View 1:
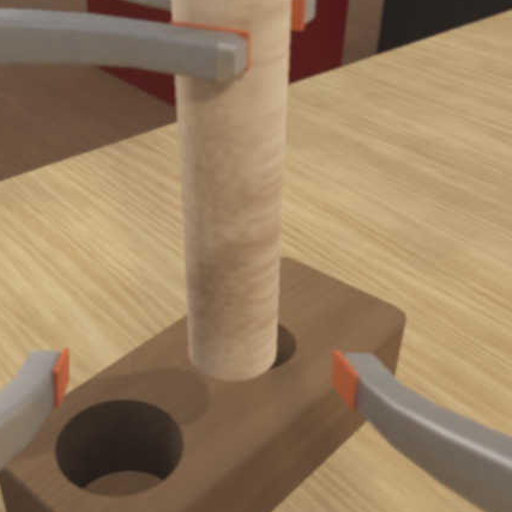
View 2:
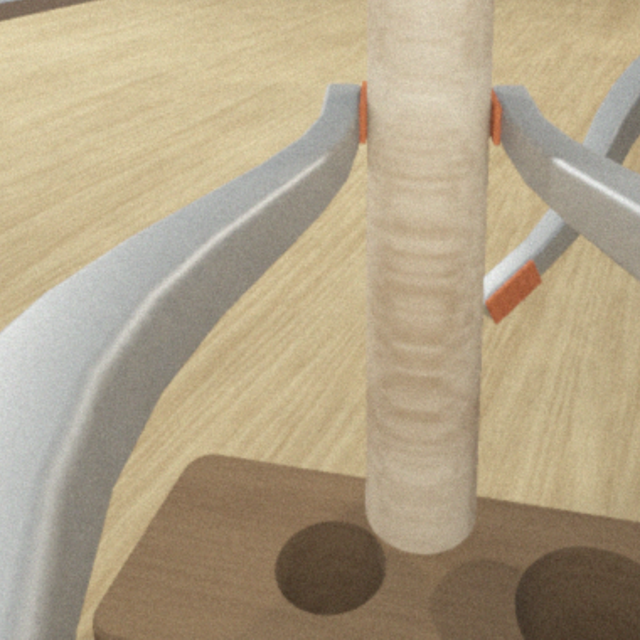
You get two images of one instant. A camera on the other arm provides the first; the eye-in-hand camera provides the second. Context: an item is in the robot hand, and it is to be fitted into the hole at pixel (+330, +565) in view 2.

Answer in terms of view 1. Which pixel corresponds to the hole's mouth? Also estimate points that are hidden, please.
(256, 343)
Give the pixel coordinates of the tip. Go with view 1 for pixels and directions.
(232, 350)
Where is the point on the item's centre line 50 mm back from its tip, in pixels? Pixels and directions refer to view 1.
(231, 151)
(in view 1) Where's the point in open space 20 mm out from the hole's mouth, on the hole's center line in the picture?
(259, 278)
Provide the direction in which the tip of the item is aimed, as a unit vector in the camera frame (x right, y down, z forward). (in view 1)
[0.07, 0.79, 0.61]
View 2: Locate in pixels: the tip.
(420, 507)
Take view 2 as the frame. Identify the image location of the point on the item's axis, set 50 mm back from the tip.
(425, 250)
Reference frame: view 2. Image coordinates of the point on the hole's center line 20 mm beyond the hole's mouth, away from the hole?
(327, 467)
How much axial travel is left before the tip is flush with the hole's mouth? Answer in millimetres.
10.3 mm
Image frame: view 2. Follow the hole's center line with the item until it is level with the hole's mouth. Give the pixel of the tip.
(421, 556)
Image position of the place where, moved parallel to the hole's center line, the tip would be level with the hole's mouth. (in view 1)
(231, 383)
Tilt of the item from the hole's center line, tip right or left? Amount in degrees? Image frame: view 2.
left, 1 degree
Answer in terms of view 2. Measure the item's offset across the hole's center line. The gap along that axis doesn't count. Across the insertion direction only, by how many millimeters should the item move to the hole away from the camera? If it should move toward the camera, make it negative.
-1.3 mm
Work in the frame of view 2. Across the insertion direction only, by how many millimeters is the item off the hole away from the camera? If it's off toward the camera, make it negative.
+1.3 mm
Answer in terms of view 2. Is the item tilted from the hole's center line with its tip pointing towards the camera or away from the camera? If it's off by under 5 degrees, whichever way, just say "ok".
ok
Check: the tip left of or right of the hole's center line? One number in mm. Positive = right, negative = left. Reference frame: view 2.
16.3
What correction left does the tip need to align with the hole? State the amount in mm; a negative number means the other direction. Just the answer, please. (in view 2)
16.3
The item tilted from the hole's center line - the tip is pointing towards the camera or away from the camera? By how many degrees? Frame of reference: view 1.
away, 1 degree
